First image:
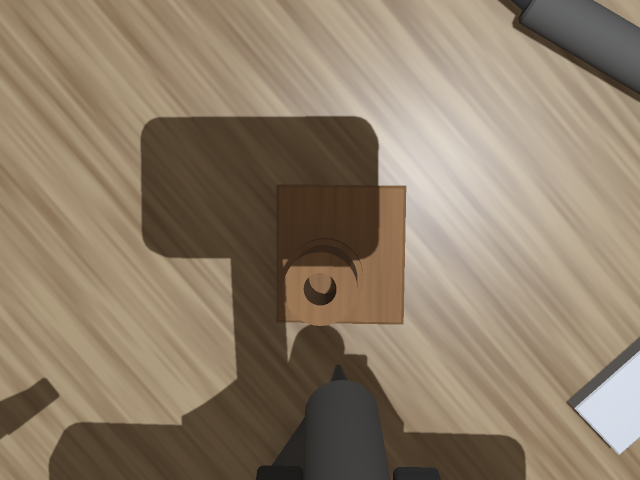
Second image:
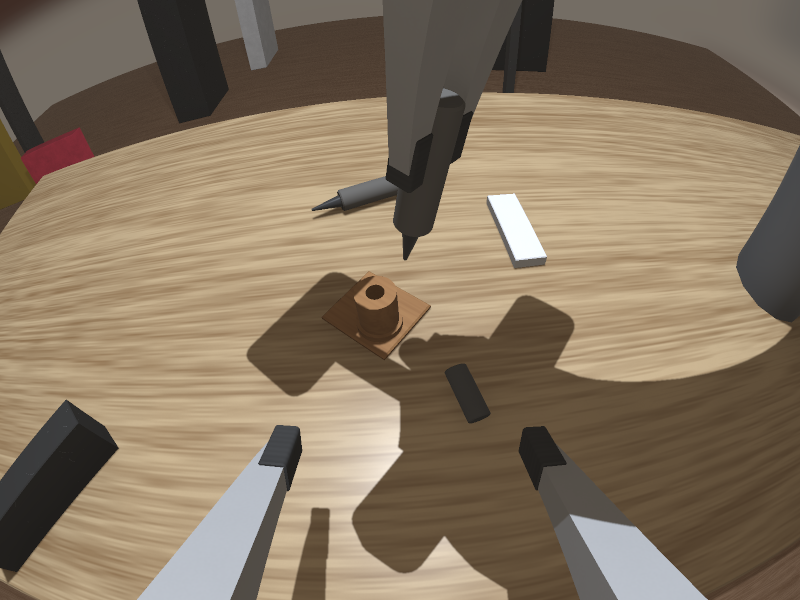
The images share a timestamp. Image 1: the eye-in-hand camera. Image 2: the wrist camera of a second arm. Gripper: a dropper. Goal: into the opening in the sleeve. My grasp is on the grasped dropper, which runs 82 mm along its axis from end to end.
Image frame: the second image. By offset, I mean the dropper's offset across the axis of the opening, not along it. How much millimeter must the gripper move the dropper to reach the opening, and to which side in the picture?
16.5 mm to the left
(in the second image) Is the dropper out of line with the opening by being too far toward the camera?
Yes
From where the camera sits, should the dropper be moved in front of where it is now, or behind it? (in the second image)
behind
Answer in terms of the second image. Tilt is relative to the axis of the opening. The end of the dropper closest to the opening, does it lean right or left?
It leans left.
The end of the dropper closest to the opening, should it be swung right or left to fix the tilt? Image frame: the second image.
It should be swung right.
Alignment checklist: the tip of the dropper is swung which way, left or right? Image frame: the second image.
left
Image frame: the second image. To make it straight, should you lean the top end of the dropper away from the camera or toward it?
away
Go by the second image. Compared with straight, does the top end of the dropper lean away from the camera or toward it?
toward
